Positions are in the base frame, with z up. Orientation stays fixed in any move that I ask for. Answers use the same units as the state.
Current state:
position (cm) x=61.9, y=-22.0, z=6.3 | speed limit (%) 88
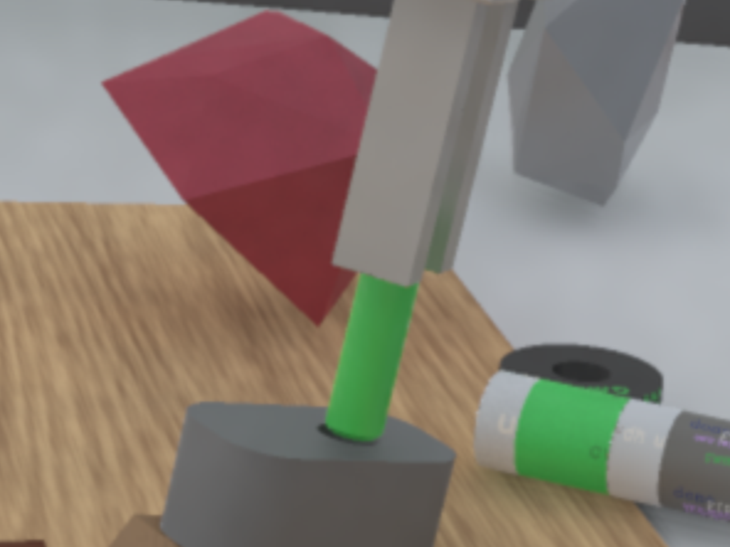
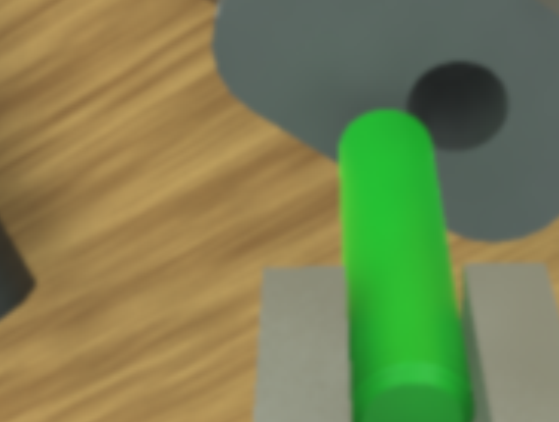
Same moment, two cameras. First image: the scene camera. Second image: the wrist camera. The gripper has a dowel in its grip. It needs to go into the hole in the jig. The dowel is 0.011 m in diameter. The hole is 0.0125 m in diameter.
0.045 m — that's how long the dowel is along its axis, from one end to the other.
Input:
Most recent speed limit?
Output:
88%
